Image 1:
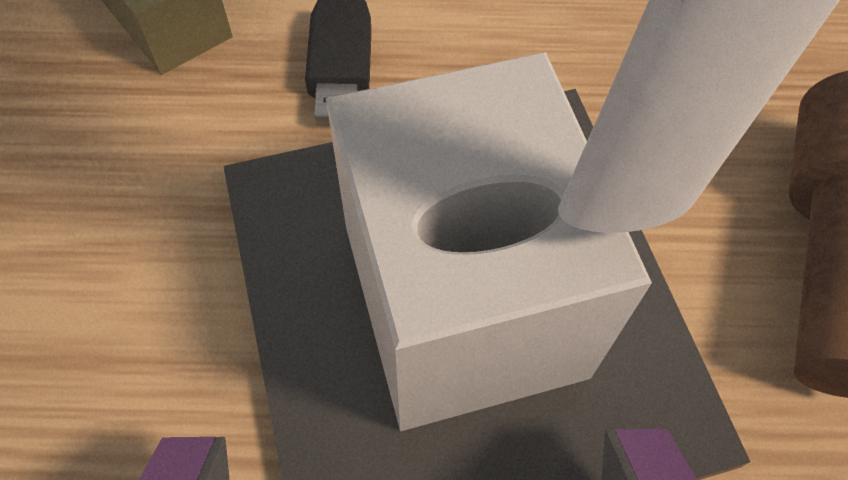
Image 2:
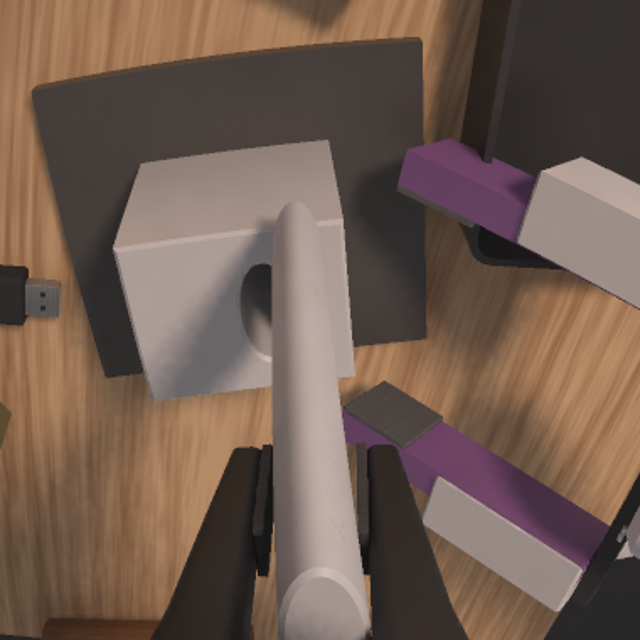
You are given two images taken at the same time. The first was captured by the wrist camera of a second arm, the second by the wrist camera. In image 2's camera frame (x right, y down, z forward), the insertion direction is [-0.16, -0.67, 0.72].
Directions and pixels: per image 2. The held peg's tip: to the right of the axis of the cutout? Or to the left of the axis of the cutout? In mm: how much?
Right, 8 mm
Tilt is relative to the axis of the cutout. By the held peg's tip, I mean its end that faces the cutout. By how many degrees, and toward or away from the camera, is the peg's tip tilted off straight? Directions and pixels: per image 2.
4 degrees, away from the camera.
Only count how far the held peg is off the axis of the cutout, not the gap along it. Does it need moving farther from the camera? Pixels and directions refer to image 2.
Yes.
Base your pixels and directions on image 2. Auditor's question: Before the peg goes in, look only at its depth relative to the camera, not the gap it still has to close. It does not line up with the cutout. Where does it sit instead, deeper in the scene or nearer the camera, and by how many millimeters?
Nearer the camera, 22 mm
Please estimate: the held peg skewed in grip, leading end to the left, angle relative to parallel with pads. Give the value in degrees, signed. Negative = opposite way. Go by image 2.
5
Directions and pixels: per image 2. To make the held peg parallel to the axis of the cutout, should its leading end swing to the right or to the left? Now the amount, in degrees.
Left, 1 deg
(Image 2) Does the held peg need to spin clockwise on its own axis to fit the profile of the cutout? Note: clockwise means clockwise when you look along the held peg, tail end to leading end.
No
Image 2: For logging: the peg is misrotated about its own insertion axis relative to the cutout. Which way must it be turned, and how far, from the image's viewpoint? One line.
counterclockwise 3 degrees
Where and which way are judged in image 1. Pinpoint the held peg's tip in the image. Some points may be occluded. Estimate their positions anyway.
(626, 205)
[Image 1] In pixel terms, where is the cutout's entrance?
(490, 213)
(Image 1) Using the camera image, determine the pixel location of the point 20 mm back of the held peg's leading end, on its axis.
(666, 135)
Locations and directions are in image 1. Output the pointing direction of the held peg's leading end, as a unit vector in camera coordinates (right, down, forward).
[-0.09, 0.50, 0.86]
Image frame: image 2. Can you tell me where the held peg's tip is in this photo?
(297, 251)
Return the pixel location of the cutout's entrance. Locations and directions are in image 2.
(267, 313)
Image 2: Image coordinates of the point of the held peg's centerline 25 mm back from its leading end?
(299, 300)
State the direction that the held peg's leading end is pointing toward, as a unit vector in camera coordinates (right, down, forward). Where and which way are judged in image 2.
[-0.15, -0.61, 0.77]
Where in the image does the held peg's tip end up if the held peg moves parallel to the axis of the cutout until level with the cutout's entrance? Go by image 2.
(295, 235)
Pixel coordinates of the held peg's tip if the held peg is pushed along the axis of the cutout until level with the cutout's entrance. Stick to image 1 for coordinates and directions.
(615, 229)
